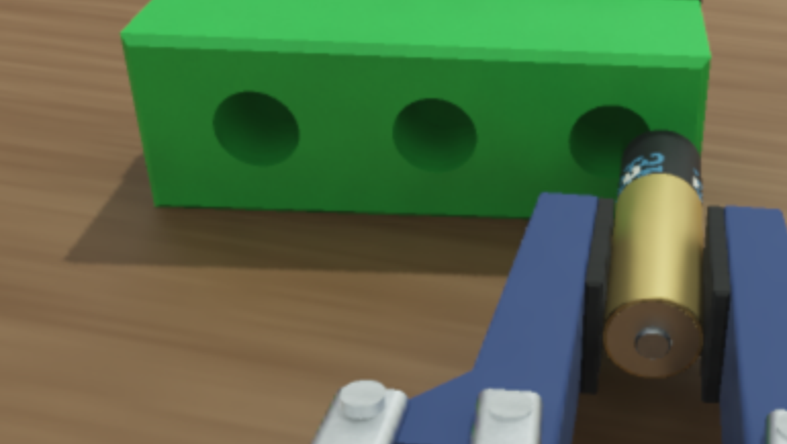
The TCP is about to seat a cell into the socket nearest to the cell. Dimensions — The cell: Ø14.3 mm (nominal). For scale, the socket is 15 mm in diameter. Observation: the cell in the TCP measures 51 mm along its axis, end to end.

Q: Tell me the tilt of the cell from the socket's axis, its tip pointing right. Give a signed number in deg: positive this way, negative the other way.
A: 4
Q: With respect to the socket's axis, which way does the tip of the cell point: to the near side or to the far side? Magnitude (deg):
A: far side, 1 degree
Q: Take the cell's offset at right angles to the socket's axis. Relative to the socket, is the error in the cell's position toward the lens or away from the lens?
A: Away from the lens
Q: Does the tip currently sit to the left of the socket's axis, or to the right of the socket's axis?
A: right
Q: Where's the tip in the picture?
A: [661, 164]
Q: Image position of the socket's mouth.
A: [610, 142]
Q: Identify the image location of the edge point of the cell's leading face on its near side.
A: [659, 128]
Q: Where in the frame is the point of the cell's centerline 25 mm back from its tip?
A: [657, 241]
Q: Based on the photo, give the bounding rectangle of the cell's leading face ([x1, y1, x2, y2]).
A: [621, 128, 701, 198]
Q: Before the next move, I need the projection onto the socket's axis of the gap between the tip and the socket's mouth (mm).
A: 2.7 mm
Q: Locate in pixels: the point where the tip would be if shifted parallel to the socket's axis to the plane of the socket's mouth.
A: [660, 157]
